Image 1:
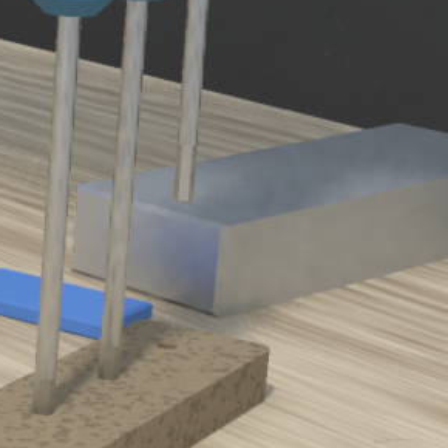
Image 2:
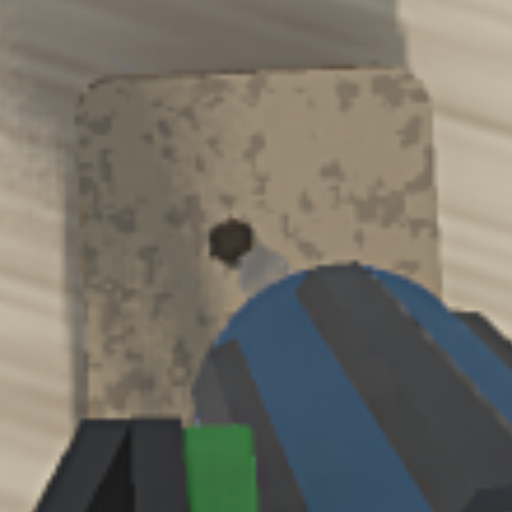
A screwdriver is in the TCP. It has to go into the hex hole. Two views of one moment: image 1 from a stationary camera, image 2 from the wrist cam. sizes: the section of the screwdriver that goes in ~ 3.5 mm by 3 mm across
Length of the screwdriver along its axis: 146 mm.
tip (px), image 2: [261, 270]
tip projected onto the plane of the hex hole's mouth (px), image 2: [239, 239]
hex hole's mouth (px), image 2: [232, 242]

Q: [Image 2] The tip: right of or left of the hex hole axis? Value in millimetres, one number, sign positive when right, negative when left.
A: 0.5

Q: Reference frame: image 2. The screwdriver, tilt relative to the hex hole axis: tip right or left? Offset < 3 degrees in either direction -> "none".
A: none
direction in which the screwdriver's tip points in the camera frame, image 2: [0.01, 0.10, 0.99]
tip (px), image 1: [182, 200]
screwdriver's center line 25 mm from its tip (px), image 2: [284, 310]
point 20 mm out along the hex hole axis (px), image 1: [176, 236]
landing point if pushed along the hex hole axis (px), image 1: [169, 346]
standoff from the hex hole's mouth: 26.4 mm
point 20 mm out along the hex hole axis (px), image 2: [248, 264]
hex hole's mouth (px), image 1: [166, 345]
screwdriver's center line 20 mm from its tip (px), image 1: [191, 85]

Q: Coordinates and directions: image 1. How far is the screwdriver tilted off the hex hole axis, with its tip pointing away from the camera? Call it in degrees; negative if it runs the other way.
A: 0

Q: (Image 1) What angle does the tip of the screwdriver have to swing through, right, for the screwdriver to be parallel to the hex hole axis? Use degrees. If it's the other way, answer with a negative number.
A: -1
